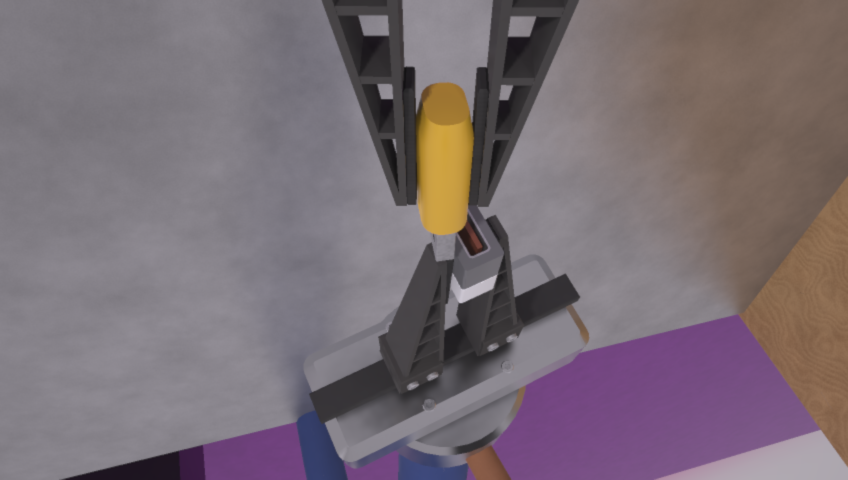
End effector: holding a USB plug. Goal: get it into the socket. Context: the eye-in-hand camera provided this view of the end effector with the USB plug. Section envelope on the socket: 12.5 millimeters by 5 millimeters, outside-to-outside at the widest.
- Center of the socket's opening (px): [468, 232]
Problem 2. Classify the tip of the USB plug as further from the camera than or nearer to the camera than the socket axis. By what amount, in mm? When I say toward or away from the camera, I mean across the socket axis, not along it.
Nearer, 3.8 mm
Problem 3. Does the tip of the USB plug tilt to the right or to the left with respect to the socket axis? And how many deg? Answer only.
Right, 2 deg
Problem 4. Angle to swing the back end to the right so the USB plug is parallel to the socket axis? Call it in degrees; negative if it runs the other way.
2
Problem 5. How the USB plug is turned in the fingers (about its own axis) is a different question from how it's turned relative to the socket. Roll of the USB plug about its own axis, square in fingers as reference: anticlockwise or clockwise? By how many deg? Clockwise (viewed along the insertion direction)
Anticlockwise, 11 deg
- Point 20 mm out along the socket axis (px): [475, 192]
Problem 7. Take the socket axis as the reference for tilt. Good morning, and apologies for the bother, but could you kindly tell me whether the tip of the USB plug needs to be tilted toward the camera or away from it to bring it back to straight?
Away
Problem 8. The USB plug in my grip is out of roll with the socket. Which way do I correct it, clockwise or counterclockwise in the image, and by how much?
Counterclockwise, by 16°.
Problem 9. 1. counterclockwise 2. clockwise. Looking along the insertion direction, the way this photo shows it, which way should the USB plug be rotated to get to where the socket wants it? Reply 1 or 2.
1
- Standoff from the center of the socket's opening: 1.2 mm
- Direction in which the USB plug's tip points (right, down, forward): [0.00, 0.57, 0.82]
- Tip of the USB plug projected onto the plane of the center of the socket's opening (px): [440, 242]
